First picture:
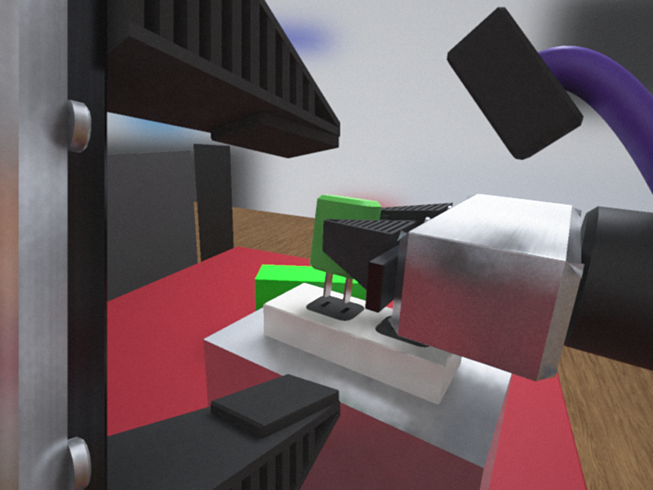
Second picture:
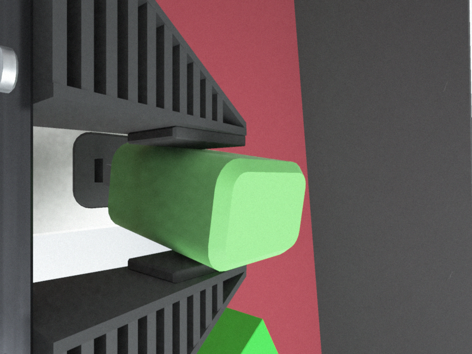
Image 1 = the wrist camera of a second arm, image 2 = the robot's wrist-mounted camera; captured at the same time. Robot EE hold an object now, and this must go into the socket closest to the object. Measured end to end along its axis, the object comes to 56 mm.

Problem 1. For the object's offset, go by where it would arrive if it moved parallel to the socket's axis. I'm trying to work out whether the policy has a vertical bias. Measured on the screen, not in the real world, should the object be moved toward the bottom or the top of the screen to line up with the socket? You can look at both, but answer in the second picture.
Top

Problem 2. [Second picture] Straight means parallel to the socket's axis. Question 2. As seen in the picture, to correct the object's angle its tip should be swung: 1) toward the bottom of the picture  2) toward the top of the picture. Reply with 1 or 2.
1

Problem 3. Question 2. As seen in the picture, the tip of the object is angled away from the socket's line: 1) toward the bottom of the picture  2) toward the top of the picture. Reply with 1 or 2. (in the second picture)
2

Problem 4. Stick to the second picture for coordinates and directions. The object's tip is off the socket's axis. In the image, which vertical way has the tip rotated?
Up
